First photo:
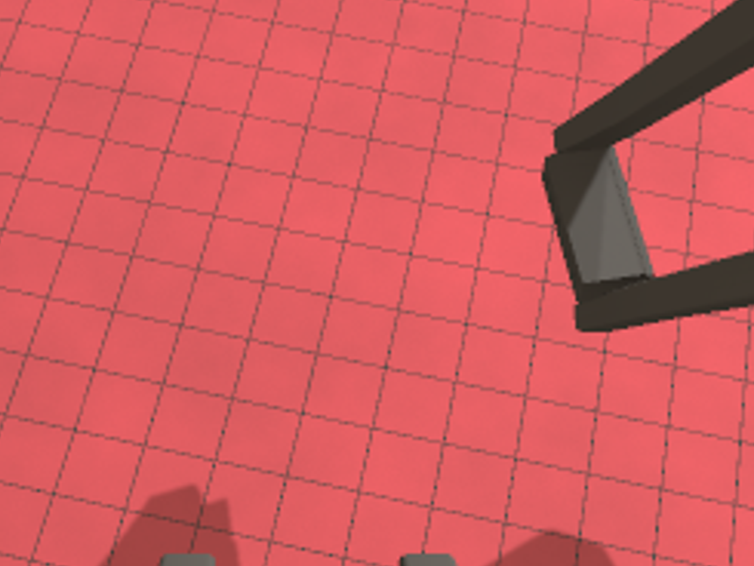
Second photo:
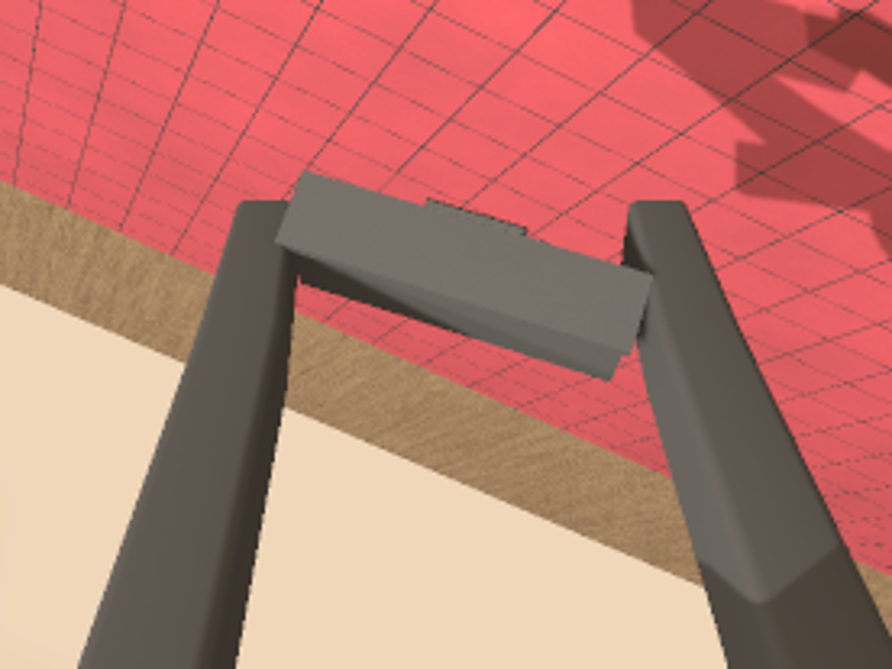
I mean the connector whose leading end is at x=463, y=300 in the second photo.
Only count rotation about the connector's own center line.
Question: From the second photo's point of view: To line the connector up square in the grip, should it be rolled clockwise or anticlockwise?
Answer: anticlockwise
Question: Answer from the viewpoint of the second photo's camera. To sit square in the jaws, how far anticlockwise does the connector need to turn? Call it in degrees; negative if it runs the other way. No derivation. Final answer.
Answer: 19
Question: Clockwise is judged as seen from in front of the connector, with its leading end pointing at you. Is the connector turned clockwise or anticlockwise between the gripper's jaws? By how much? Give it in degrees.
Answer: 19° anticlockwise
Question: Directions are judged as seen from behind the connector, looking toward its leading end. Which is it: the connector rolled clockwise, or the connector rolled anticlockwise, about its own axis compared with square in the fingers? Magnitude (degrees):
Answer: 19° clockwise
